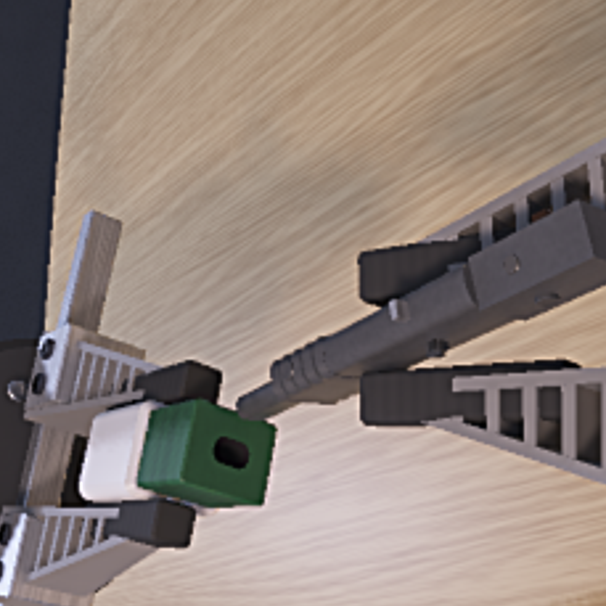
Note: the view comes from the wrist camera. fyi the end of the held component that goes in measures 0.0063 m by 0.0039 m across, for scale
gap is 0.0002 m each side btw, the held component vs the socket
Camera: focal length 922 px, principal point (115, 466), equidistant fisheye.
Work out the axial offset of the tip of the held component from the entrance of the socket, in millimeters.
2.3 mm
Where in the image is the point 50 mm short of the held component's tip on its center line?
(494, 291)
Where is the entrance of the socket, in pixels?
(231, 453)
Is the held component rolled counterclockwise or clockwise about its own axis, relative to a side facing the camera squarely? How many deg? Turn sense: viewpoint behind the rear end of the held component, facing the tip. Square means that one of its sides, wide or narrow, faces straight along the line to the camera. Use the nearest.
Clockwise, 24°
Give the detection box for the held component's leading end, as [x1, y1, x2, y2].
[235, 396, 268, 421]
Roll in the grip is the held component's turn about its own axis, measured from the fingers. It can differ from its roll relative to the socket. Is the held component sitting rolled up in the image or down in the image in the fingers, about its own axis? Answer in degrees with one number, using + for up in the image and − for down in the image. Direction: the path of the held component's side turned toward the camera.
0
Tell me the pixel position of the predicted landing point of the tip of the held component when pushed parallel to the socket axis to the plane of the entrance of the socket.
(243, 410)
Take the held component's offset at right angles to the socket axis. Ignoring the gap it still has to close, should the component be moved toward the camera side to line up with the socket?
Yes
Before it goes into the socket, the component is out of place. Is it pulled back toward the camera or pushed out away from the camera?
Pushed out
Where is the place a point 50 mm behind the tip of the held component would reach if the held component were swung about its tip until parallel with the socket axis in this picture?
(496, 361)
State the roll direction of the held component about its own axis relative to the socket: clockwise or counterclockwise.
Counterclockwise
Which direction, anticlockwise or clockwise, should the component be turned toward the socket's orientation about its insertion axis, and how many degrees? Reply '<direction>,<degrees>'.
clockwise,13
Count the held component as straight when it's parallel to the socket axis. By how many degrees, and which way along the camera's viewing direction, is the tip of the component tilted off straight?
3° toward the camera
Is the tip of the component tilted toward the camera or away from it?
toward
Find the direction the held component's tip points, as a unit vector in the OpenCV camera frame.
[-0.45, 0.23, 0.86]
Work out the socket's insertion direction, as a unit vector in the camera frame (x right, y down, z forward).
[-0.44, 0.06, 0.90]
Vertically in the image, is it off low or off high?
High
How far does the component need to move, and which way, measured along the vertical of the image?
6.3 mm toward the bottom
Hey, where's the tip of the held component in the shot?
(251, 408)
